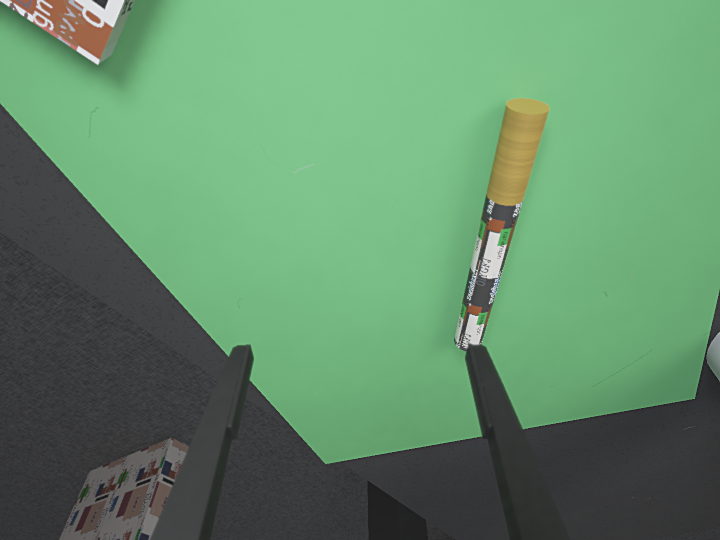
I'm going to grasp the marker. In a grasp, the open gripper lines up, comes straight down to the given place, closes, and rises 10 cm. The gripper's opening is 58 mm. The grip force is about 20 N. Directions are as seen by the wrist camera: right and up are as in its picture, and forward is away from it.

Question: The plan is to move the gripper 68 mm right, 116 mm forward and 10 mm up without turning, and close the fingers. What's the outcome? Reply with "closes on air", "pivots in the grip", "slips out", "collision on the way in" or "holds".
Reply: holds
